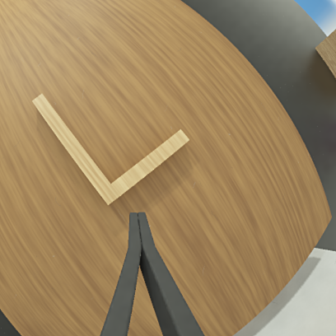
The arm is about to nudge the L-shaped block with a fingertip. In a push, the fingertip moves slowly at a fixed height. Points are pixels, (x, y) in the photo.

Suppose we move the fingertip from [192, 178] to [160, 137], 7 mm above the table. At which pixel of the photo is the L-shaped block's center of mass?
[102, 151]

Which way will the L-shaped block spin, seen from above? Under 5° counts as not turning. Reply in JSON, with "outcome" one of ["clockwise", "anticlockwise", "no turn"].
{"outcome": "anticlockwise"}
